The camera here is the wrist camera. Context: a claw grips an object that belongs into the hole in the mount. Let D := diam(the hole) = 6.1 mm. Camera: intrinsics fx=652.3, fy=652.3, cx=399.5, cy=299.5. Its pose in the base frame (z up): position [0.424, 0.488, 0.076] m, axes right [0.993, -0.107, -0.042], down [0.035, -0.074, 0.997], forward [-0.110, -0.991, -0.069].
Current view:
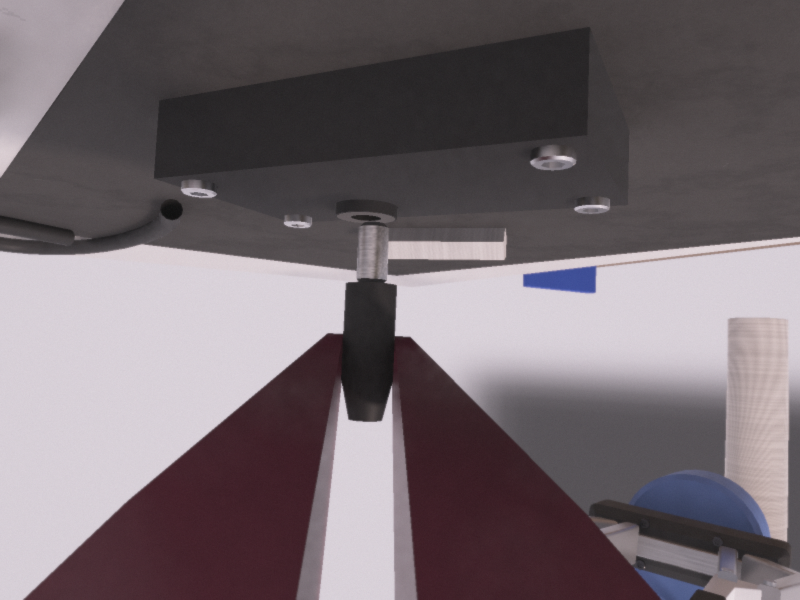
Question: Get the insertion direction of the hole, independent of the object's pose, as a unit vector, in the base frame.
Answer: [0.00, 0.00, -1.00]
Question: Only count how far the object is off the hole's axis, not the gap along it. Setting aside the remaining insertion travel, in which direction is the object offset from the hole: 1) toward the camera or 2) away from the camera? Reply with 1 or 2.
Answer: 1
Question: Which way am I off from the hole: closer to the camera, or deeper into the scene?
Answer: Closer to the camera.
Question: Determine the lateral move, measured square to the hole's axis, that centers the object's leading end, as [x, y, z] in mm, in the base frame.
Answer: [-3.7, -12.7, 0.0]
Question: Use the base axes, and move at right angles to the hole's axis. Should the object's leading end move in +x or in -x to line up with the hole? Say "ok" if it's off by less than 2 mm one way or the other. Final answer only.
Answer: -x
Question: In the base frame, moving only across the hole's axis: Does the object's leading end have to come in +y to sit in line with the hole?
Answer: no
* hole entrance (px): [366, 217]
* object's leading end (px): [374, 223]
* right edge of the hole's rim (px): [381, 218]
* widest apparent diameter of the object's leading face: 21 px
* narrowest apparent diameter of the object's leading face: 4 px
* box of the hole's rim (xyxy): [350, 214, 381, 220]
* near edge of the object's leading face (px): [374, 221]
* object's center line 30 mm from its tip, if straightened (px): [366, 391]
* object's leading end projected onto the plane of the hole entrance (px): [375, 204]
